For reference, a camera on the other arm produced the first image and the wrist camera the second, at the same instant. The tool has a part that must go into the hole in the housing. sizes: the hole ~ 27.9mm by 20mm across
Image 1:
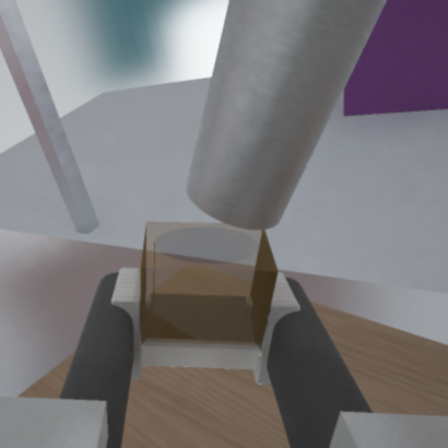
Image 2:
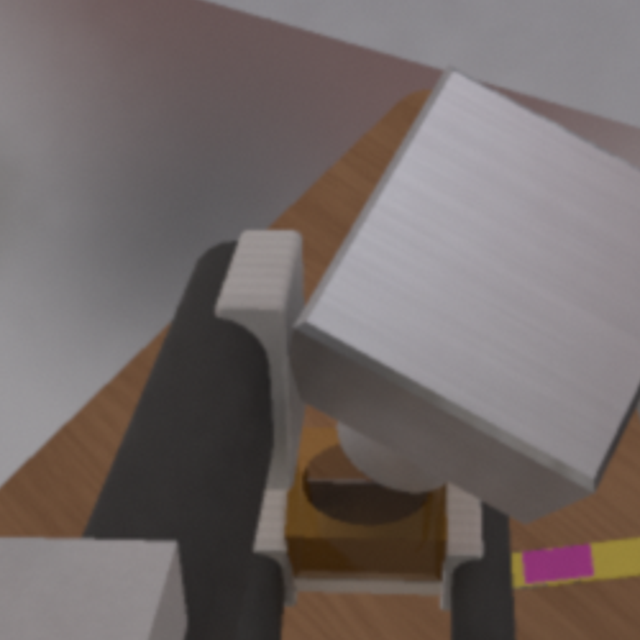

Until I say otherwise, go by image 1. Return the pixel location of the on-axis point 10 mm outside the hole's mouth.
(209, 208)
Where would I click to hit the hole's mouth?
(206, 244)
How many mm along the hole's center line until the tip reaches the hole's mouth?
10.5 mm
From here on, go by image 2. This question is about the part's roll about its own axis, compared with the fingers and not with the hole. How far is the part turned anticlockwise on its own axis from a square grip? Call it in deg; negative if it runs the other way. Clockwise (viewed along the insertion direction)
-27
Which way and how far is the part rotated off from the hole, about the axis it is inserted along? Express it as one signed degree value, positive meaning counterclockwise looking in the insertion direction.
-26°
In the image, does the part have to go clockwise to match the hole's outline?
No.
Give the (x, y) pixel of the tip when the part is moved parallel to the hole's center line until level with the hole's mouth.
(396, 465)
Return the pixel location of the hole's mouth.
(367, 481)
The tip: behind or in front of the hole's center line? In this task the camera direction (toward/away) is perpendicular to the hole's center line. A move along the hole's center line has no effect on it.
Behind
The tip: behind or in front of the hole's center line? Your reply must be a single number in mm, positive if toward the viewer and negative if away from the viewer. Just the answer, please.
-3.7
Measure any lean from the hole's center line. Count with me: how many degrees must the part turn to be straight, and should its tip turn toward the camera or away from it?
17 degrees, toward the camera.
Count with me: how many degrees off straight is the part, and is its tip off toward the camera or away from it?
17 degrees, away from the camera.
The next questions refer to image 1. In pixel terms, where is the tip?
(232, 200)
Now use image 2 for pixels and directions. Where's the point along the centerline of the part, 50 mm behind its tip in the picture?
(439, 382)
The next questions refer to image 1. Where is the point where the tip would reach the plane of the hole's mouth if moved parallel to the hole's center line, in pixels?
(228, 237)
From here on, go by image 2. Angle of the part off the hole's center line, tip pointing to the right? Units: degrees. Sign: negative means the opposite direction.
-7
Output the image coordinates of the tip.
(396, 442)
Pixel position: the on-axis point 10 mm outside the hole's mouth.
(366, 460)
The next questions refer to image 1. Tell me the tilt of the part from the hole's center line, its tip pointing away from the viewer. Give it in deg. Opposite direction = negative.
15
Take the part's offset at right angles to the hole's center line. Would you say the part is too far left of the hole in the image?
No
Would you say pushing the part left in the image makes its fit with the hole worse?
No
